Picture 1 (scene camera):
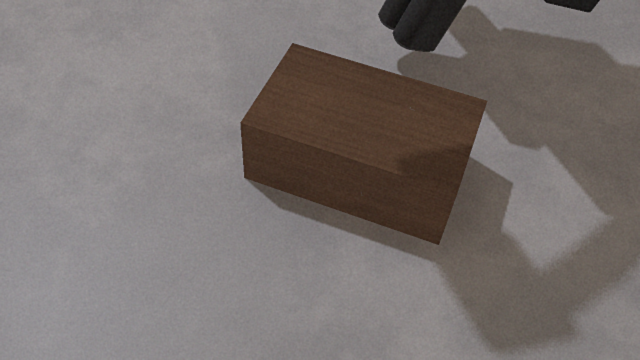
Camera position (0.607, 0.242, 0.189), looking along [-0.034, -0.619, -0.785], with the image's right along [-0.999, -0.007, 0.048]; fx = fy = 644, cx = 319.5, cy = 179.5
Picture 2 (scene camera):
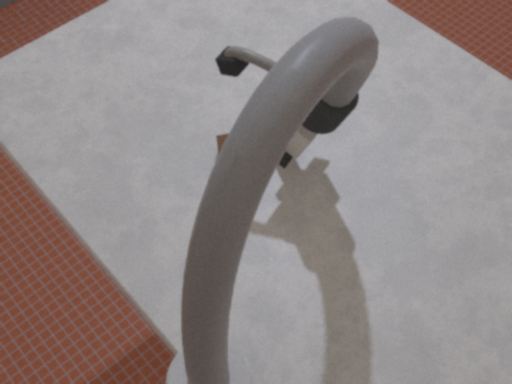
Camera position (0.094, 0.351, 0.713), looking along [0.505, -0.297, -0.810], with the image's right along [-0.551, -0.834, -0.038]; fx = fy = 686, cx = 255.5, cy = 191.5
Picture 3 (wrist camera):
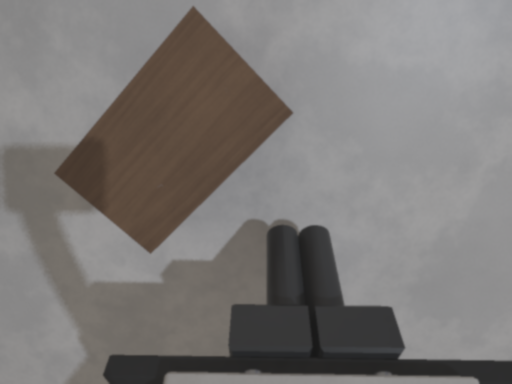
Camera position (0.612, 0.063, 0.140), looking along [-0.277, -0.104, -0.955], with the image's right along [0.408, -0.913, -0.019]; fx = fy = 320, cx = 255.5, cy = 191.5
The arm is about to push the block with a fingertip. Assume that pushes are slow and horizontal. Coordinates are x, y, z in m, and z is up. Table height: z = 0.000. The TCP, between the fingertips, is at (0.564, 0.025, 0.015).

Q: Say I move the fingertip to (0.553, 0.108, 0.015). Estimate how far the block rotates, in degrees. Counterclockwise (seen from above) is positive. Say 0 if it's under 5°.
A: -43
